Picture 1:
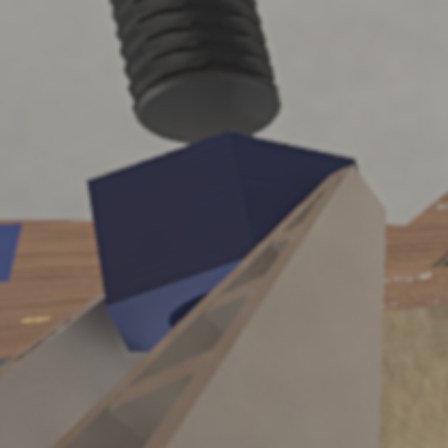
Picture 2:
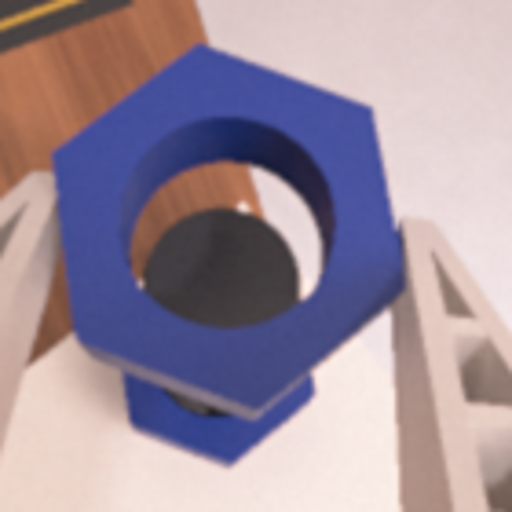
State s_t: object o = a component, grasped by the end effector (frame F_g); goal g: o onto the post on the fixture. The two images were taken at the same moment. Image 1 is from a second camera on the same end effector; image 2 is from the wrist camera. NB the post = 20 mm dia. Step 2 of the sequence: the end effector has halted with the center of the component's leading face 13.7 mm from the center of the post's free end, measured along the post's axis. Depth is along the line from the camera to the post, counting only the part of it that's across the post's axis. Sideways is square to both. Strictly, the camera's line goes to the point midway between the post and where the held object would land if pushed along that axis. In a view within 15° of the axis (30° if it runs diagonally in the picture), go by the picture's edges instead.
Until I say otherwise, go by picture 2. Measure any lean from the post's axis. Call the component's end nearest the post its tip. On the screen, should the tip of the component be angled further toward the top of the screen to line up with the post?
No
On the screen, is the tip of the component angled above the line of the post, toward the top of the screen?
Yes
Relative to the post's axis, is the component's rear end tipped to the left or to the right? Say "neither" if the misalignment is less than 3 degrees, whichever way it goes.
neither
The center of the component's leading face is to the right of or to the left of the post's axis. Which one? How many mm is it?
0.0 mm
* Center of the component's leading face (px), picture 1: (232, 198)
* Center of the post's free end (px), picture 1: (212, 114)
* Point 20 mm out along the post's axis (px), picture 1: (241, 238)
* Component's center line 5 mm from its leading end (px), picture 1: (239, 230)
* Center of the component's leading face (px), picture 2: (225, 254)
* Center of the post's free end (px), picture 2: (222, 282)
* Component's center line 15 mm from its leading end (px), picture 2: (227, 225)
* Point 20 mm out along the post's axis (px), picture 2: (227, 241)
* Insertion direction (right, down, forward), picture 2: [-0.08, 0.29, 0.95]
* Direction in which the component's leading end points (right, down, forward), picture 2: [-0.06, 0.25, 0.97]
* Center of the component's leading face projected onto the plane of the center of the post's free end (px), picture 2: (222, 281)
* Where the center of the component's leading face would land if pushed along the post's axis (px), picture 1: (212, 114)
